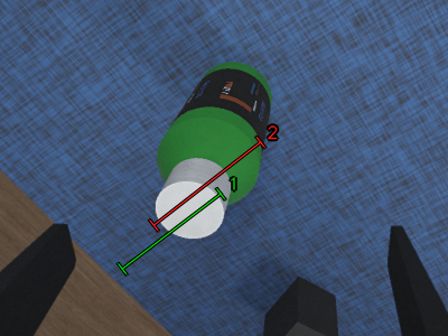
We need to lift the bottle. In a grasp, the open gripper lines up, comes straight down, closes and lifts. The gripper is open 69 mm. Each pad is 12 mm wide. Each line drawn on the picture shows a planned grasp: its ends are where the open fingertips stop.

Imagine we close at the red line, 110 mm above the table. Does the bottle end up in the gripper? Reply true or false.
true
